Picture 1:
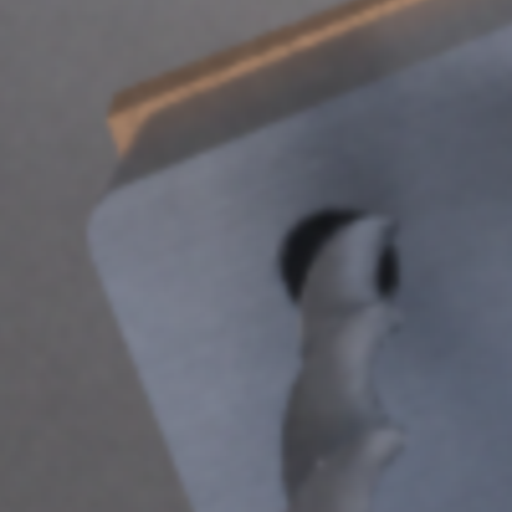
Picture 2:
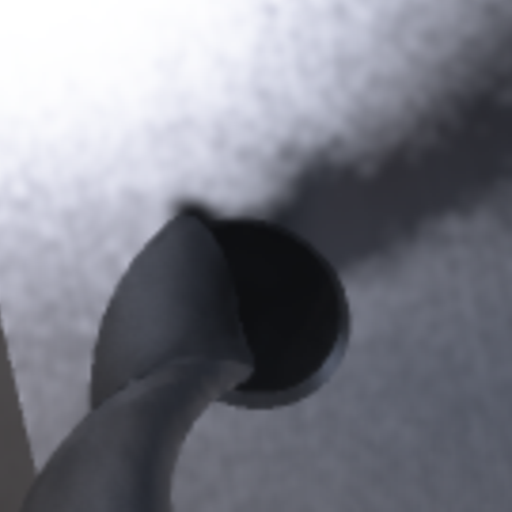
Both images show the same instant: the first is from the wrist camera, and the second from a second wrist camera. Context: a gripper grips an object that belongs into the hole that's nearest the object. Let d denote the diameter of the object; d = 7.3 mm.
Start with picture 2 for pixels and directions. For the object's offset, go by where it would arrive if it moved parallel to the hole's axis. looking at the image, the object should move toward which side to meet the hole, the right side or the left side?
the right side

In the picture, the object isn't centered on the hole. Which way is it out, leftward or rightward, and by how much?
Leftward, 2.6 mm

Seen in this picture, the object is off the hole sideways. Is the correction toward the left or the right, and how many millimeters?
Toward the right, 2.6 mm

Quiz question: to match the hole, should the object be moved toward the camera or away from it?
Away from it
